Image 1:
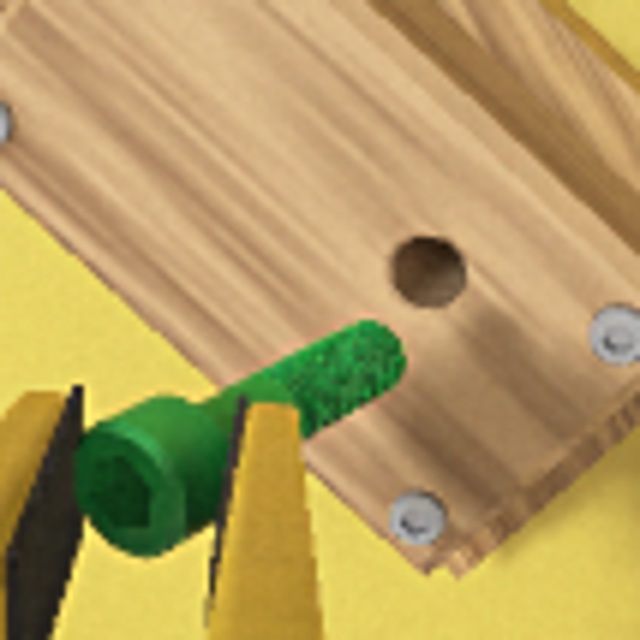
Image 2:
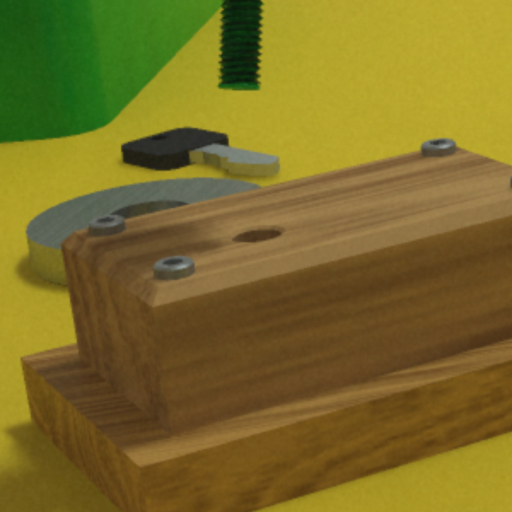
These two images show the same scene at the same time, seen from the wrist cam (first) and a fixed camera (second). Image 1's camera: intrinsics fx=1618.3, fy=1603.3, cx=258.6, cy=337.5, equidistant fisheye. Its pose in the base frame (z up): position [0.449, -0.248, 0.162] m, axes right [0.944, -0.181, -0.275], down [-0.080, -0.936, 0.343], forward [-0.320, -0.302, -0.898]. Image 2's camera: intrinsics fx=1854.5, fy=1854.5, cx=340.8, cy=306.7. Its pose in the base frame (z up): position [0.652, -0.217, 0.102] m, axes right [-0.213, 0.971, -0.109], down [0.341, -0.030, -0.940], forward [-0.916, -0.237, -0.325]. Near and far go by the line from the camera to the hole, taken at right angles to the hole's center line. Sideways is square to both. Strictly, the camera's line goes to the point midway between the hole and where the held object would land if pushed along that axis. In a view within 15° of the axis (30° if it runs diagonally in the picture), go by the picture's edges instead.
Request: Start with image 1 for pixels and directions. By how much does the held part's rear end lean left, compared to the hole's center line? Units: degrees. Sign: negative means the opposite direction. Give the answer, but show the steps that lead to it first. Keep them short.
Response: Leading end at (374, 355)
30 mm back along its center line: (122, 492)
If it were straight, that would be at (267, 531)
The difference has a component of 146.5 px left
At about 16.45 px/mm, that's 146.5 / 16.45 = 8.9 mm
Its rear end leans asin(8.9 / 30) = 17° that way, so its leading end points right
Answer: 17

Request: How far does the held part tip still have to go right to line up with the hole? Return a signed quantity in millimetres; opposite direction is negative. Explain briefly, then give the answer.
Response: Leading end at (374, 355), hole at (427, 274)
Gap along the axis ≈ 20.2 mm
Pushed straight in, it lands at (423, 274)
Its miss has a component of 4.3 px left
Scale that way ≈ 11.41 px/mm
Offset = 4.3 / 11.41 = 0.4 mm
Answer: 0.4
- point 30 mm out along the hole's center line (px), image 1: (350, 404)
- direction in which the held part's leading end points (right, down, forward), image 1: [0.57, -0.28, 0.77]
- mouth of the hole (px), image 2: (256, 233)
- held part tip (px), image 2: (239, 88)
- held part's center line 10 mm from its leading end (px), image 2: (241, 13)
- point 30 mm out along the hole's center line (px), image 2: (228, 17)
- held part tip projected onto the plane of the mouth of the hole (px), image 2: (257, 232)

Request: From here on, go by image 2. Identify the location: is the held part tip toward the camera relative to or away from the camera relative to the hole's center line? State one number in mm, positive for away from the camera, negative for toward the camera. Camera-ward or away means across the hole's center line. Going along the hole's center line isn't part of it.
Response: 0.4

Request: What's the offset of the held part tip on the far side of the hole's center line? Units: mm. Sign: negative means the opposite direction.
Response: 0.4
